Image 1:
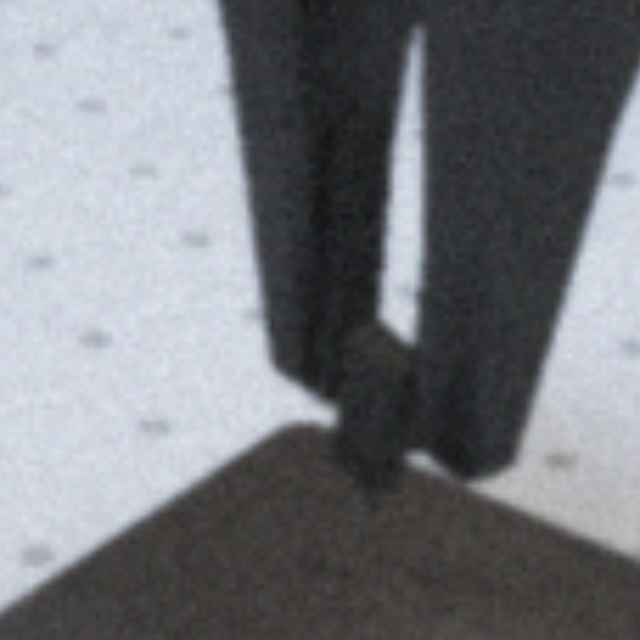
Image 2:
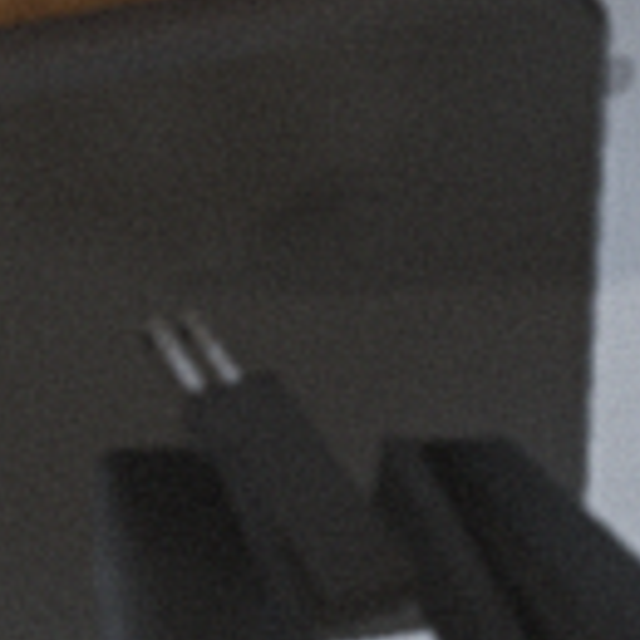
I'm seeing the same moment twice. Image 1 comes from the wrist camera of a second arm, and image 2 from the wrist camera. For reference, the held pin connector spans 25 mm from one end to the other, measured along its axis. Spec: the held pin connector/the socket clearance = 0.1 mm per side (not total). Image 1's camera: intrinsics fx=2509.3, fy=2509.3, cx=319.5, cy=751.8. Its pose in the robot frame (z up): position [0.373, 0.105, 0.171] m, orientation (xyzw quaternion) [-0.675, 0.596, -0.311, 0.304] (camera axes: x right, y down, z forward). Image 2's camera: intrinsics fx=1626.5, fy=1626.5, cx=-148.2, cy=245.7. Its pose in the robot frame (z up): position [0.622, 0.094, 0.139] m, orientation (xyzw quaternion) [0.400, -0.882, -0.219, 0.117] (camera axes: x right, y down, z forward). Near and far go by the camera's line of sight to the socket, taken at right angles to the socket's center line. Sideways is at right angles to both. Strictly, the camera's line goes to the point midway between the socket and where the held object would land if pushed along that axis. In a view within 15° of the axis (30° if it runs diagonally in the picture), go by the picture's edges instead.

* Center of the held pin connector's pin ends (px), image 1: [355, 522]
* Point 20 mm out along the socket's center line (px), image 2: [240, 517]
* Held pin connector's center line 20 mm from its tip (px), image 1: [381, 380]

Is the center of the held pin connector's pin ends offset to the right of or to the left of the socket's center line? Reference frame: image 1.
Right

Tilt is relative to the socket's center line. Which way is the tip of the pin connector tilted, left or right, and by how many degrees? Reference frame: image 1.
Left, 3.5 degrees

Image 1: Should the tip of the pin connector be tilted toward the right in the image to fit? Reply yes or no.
yes
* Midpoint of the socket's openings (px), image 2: [170, 336]
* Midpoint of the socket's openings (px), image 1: [332, 569]

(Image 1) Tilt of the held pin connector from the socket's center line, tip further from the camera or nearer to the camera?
Further

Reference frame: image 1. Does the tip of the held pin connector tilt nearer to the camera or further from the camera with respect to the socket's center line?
Further
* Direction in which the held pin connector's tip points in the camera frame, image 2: [-0.31, -0.63, 0.72]
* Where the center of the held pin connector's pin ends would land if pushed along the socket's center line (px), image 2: [162, 294]
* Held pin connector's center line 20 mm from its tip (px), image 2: [327, 546]

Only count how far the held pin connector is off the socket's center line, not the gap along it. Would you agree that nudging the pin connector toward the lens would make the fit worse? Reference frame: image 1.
No
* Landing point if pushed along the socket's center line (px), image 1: [353, 552]
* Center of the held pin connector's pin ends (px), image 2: [172, 318]
